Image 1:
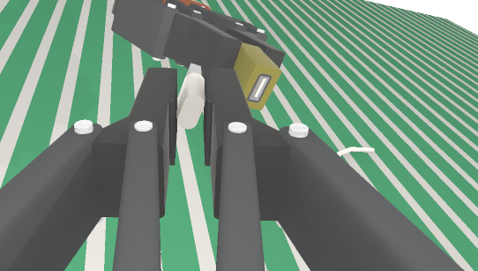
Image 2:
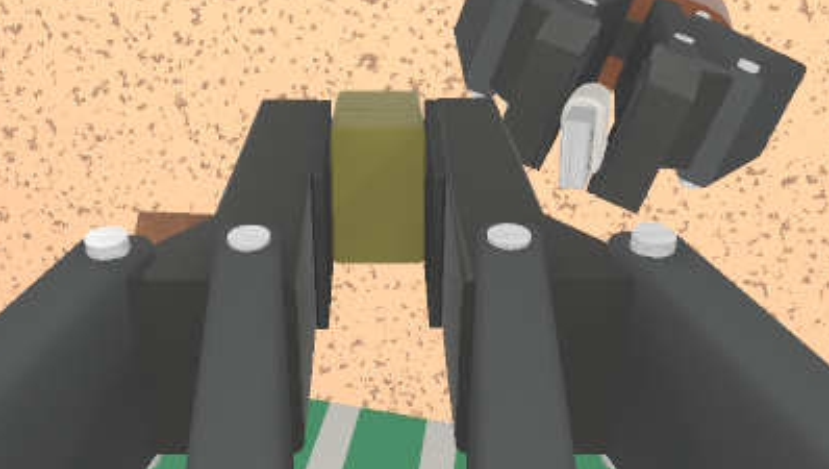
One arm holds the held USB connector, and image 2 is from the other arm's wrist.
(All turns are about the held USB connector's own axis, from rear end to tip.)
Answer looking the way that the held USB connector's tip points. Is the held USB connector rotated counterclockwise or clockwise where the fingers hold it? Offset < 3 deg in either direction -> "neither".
clockwise
